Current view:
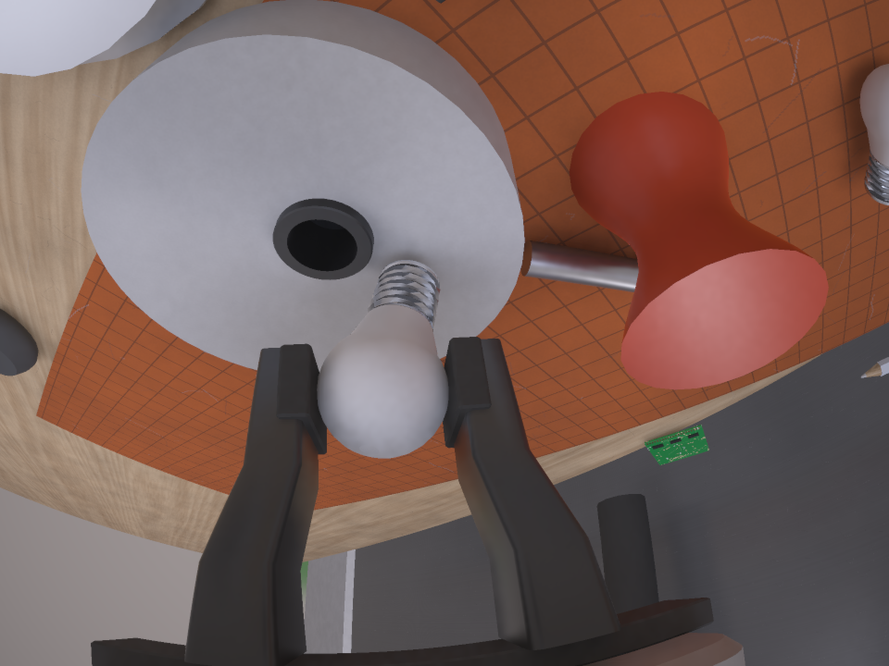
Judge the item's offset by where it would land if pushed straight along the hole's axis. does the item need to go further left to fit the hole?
yes

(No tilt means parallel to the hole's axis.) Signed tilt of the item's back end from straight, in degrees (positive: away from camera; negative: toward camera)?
-4°

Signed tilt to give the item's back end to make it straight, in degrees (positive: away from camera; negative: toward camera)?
+4°

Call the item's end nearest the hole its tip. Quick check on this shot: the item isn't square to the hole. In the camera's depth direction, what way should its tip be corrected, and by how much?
Toward the camera, 4°

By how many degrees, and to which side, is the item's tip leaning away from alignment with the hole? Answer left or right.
8 degrees, right

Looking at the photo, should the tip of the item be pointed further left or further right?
It should be pointed further left.

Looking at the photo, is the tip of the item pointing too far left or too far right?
It's pointing too far right.

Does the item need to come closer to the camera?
Yes.
